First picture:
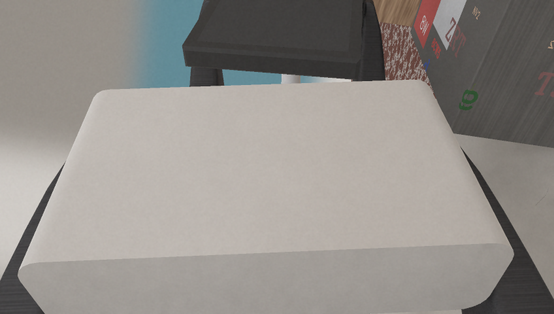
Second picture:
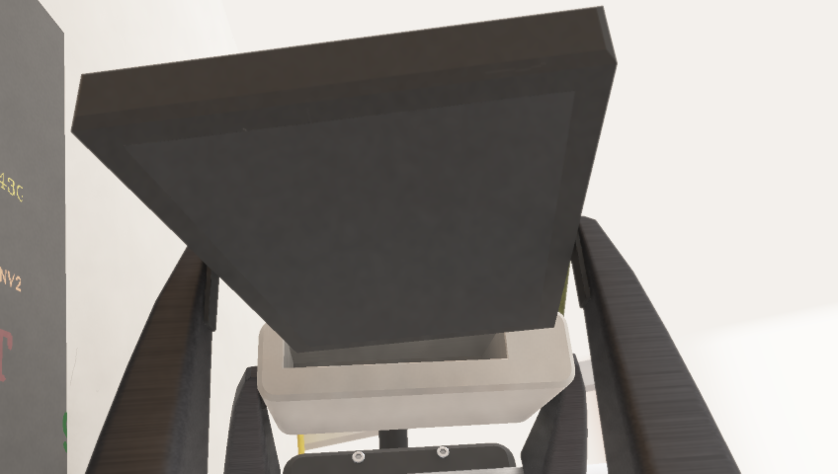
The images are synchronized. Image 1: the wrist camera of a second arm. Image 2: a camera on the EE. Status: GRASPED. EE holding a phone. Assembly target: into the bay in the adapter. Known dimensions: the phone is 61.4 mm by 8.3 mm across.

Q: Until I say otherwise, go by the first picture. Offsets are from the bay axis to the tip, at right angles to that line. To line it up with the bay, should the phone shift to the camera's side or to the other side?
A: the camera's side
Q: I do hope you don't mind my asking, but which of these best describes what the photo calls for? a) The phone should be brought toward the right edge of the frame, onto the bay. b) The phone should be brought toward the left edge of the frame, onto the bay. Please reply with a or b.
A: a
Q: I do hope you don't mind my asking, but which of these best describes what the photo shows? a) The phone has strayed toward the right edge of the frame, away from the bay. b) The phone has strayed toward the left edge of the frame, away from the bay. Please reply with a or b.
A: b
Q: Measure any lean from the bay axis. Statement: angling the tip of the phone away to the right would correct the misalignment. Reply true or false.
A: true
